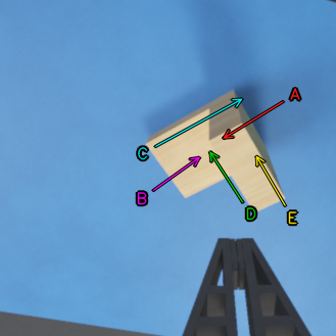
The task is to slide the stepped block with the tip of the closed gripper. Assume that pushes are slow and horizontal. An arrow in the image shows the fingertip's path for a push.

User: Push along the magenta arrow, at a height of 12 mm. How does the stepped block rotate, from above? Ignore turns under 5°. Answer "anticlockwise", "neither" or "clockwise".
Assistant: neither
